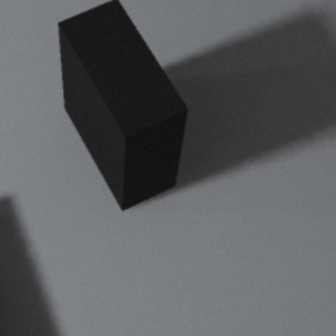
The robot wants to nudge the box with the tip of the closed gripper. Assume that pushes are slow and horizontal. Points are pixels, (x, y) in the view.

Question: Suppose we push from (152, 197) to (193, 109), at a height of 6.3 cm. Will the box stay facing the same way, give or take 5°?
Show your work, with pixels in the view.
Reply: In the view, it goes mostly up.
The center of mass is at (119, 108). Projected to the push's height, it's at (120, 94).
The push's line passes right of the center of mass.
Pushing up, right of the center of mass, turns it counterclockwise.
Answer: No
